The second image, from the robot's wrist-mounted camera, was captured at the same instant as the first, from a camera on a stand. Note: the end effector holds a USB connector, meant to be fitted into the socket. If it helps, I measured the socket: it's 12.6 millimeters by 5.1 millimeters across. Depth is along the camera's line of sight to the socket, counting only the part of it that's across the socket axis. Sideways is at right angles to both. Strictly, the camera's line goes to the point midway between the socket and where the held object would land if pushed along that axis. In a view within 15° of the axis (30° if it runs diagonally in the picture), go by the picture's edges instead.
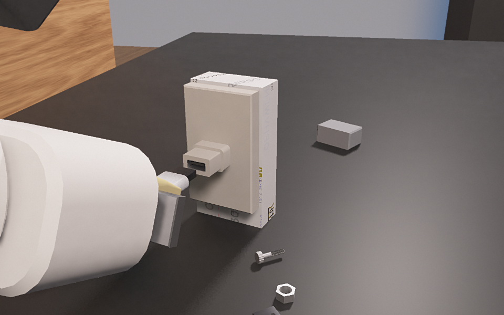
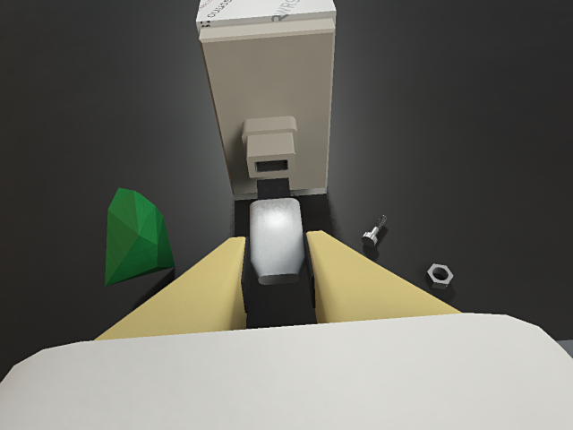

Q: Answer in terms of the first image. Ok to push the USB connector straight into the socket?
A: Yes. It's lined up and straight, so slide it straight in.
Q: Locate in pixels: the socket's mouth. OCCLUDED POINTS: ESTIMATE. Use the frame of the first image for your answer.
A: (196, 165)
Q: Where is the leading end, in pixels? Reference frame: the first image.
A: (187, 171)
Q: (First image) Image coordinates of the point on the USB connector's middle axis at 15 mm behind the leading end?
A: (173, 181)
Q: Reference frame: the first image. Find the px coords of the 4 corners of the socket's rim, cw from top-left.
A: (187, 159), (205, 163), (205, 171), (187, 167)
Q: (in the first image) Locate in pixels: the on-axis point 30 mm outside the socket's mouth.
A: (166, 185)
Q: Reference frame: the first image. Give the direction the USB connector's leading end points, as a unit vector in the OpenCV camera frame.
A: [0.45, -0.35, 0.82]
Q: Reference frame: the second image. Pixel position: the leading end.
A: (273, 182)
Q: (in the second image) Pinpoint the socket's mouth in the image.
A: (271, 165)
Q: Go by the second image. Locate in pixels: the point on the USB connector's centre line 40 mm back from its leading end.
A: (278, 272)
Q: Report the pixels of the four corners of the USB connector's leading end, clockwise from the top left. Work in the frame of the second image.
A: (256, 179), (288, 177), (289, 185), (258, 187)
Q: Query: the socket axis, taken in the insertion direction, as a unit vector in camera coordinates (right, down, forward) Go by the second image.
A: [-0.05, -0.76, 0.65]
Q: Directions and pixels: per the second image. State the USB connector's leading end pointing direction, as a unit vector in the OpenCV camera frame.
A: [-0.05, -0.76, 0.65]
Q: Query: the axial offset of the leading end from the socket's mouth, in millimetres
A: 9.4 mm
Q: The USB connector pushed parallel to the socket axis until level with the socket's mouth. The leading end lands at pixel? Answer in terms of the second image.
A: (272, 165)
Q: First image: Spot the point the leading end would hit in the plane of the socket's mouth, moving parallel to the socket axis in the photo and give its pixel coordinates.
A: (196, 165)
